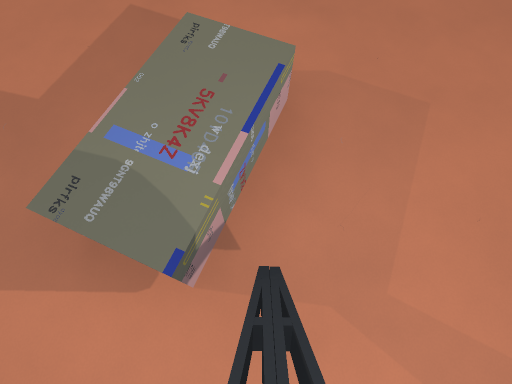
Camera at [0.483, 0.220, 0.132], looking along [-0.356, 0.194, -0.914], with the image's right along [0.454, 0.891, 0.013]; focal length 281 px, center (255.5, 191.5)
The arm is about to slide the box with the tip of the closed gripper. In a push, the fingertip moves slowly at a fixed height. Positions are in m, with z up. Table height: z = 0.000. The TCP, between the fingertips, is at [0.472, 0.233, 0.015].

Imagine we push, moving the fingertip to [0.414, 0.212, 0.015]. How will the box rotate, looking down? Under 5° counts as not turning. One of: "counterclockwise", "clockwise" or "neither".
clockwise

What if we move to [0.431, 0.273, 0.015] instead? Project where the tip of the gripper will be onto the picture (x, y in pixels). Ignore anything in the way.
[301, 156]

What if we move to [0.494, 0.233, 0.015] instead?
[296, 329]
